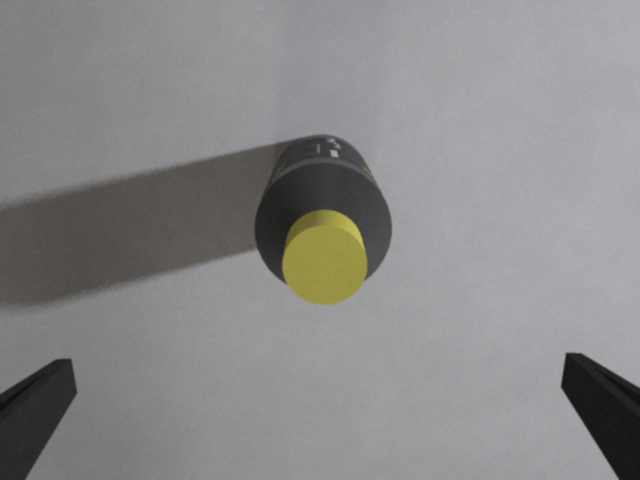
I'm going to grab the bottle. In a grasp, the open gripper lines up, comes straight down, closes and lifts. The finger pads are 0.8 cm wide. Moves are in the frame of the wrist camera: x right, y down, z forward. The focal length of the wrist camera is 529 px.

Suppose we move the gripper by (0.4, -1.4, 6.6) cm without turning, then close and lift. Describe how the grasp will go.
The fingers miss it, and close on air.

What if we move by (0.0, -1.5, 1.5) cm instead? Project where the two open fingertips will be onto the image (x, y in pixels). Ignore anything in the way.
(105, 291) and (532, 286)

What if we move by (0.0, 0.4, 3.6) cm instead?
(137, 356) and (500, 352)

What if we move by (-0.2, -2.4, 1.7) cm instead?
(100, 252) and (521, 248)

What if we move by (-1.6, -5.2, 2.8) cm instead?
(62, 139) and (446, 136)
